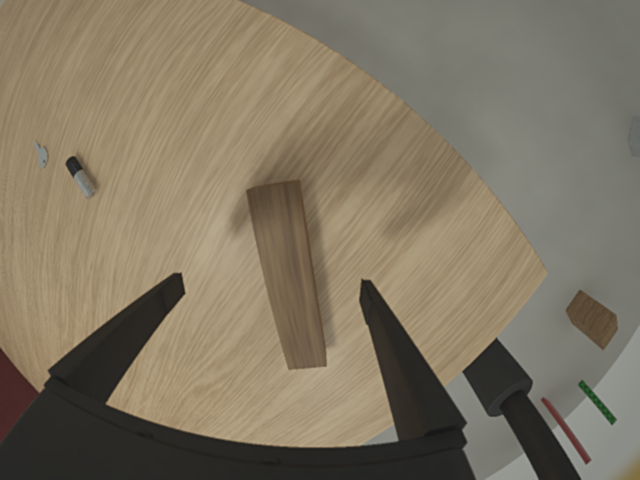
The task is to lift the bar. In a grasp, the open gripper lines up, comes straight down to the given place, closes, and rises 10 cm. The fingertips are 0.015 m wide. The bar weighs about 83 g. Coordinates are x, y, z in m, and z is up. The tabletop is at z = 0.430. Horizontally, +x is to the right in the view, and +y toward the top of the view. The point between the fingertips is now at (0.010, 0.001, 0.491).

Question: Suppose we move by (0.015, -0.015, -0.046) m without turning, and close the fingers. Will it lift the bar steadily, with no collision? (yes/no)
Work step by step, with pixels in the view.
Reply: Open fingertips: (229, 274) and (368, 278)
Their height above the table: 0.015 m
Way in: clear.
The fingers overlap it by 0.009 m from their tips.
Width at the pads: 0.037 m
Once gripped, the pads press on it about 5° from head-on.
Weight: about 83 g
Center of mass: (292, 286), 0.010 m horizontally from the middle of where it's gripped
The pads can hold that.
Answer: yes

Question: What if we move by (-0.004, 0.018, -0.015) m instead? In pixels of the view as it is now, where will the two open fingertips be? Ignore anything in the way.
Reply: (183, 247) and (351, 251)

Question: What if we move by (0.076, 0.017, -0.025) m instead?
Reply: (303, 244) and (456, 247)
